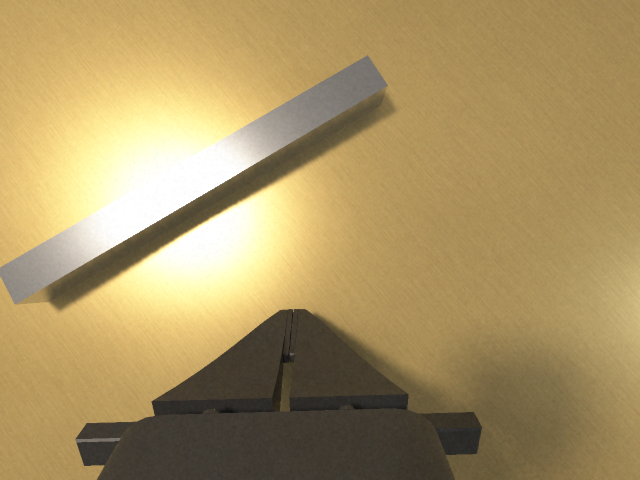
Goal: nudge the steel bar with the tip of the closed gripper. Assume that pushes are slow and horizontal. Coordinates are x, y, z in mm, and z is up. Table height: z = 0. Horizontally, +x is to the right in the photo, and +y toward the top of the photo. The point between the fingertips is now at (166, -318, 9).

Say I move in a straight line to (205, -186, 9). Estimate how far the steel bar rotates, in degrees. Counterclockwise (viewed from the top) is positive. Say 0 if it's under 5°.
13
